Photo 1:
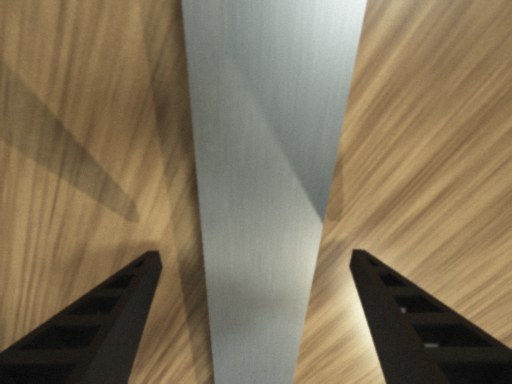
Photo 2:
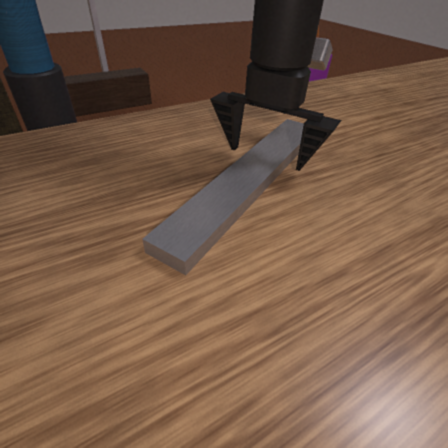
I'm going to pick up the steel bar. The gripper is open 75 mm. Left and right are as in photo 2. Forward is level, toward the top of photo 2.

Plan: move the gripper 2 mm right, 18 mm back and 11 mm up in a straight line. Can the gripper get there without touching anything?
Yes.
